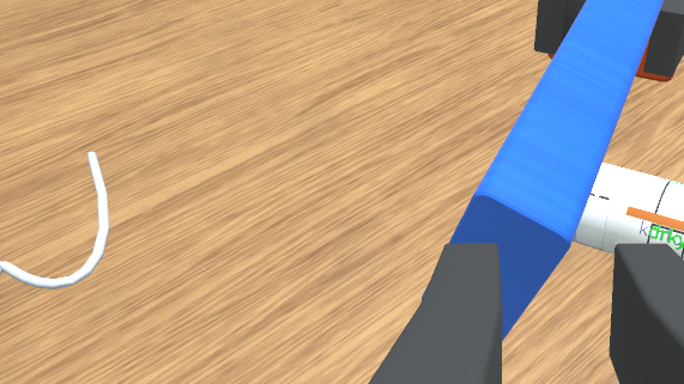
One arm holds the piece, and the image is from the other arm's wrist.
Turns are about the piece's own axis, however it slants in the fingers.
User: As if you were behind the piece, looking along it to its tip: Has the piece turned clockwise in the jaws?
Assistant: no

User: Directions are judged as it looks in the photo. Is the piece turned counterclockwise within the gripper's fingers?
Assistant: no

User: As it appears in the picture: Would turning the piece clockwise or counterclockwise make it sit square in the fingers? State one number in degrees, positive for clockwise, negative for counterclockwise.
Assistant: -19

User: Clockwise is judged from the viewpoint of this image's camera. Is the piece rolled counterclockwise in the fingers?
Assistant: no
